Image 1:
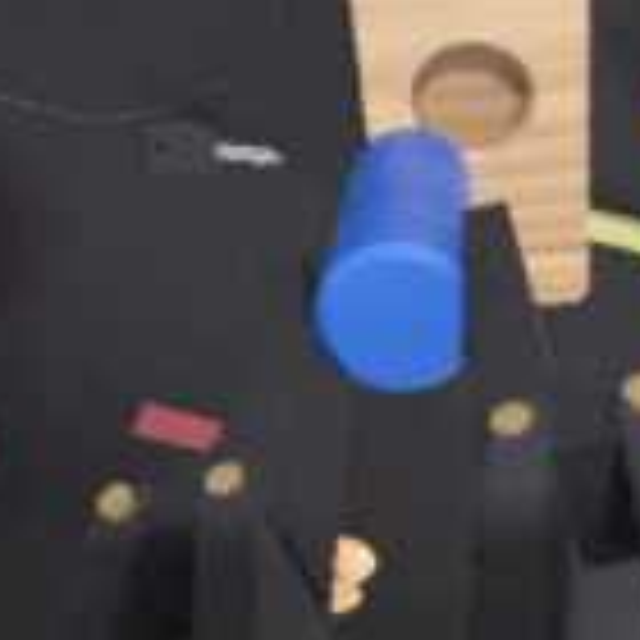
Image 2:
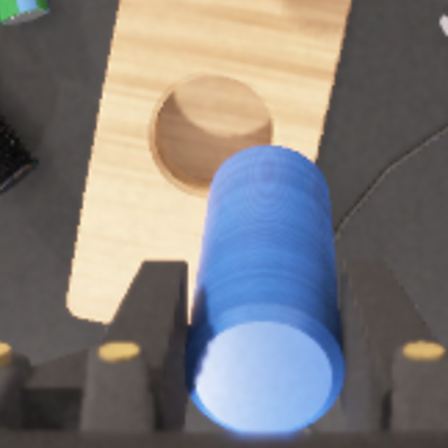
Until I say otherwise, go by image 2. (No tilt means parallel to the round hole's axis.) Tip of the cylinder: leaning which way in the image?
Right
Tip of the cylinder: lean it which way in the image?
Left
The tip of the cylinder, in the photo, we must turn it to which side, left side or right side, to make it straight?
left
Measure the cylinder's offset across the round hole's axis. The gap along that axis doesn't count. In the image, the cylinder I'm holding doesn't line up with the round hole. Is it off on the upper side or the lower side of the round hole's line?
lower
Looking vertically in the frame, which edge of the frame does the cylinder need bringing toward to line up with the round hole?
The top edge
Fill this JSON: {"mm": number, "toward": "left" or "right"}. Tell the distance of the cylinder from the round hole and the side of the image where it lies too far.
{"mm": 12.7, "toward": "right"}
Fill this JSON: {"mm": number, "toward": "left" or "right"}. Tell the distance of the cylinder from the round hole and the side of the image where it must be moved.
{"mm": 12.7, "toward": "left"}
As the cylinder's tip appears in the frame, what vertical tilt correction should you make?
Tip tilted down
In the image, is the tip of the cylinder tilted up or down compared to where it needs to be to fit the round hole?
up
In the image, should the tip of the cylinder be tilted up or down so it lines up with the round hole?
down
